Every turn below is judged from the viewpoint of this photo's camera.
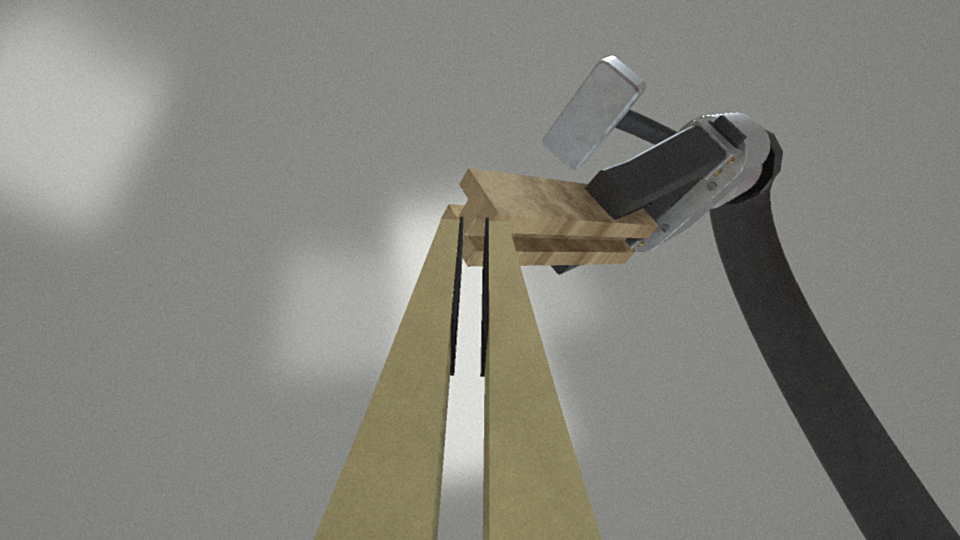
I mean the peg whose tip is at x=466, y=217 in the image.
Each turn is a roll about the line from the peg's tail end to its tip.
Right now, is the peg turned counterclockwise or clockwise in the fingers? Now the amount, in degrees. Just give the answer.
counterclockwise, 5.7°
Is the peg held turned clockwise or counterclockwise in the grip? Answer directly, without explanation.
counterclockwise
